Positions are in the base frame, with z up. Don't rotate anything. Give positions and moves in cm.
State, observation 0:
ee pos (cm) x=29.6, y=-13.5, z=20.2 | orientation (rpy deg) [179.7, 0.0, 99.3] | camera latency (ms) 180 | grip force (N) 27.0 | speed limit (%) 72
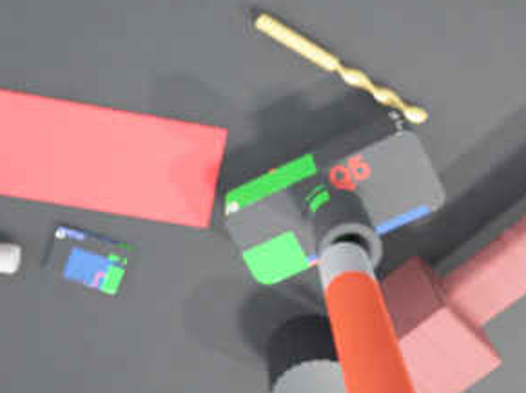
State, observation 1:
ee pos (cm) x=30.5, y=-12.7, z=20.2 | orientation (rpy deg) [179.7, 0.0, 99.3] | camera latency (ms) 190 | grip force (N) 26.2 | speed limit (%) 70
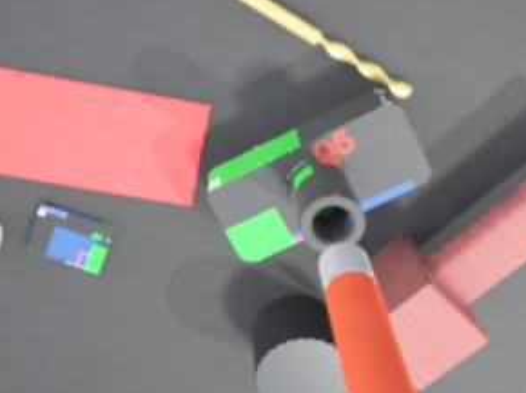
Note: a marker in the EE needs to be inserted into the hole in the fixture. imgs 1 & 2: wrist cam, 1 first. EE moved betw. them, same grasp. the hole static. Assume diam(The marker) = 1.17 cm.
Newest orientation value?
[179.7, 0.0, 99.3]
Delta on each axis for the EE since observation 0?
x=0.9, y=0.8, z=0.0
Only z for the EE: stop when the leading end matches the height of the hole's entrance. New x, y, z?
x=30.5, y=-12.7, z=14.1
